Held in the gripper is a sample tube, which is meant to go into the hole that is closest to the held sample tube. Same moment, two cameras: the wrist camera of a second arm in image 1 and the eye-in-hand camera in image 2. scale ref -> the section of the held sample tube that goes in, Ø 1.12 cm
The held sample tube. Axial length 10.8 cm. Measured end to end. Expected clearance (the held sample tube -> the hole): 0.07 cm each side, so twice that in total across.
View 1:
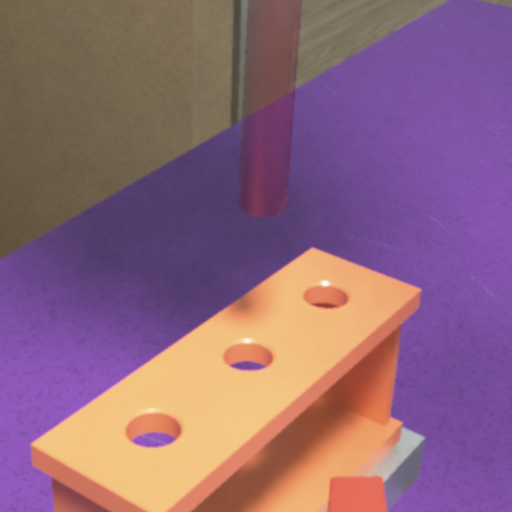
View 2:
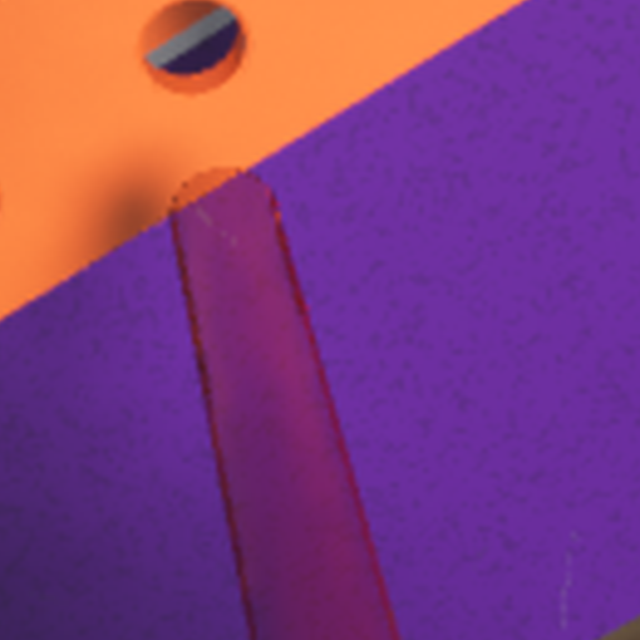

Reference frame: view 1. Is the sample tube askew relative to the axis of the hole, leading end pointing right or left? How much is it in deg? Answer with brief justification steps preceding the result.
Leading end at [261, 207]
30 mm back along its center line: [269, 82]
If it were straight, that would be at [267, 83]
The difference has a component of 2.3 px right
At about 4.61 px/mm, that's 2.3 / 4.61 = 0.5 mm
Its tail end leans asin(0.5 / 30) = 1° that way, so its leading end points left
Answer: 1 degree left
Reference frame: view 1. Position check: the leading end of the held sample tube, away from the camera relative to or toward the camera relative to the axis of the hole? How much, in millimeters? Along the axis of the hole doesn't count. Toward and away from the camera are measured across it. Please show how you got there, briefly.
View 1: leading end at [261, 207], hole at [248, 354]
View 2: leading end at [222, 210], hole at [194, 49]
Let g be the gap along the axis, d the offset away from view 1's camera, and s the offset to the right in view 1
s ≈ 1.8 mm
In view 1 it looks 34.1 mm out along the axis: 0.81 g + 0.58 d = 34.1
In view 2 it looks -2.2 mm across the axis (right is positive): -0.64 d - 0.77 s = -2.2
Solving: g = 41.2 mm, d = 1.3 mm
Answer: 1.3 mm away
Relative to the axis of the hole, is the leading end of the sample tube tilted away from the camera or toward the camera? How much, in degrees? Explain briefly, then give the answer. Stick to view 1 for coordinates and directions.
If it were straight, the sample tube would be seen about 63° from end-on
It's seen about 64° from end-on
Its tail end leans 64 - 63 = 1° away from the camera, so its leading end points toward the camera
Answer: 1 degree toward
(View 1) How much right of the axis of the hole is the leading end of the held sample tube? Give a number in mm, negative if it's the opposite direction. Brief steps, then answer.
Leading end at [261, 207], hole at [248, 354]
Gap along the axis ≈ 40.9 mm
Pushed straight in, it lands at [255, 352]
Its miss has a component of 7.1 px right
Scale that way ≈ 3.98 px/mm
Offset = 7.1 / 3.98 = 1.8 mm
Answer: 1.8
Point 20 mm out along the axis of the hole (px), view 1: [251, 286]
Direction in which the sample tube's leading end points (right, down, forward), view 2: [0.02, -0.52, 0.85]
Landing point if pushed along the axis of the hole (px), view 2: [176, 54]
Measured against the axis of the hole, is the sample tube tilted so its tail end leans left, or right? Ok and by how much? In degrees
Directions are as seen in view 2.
1 degree left
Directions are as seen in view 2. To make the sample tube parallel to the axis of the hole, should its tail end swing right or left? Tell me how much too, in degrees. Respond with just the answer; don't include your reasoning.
1 degree right
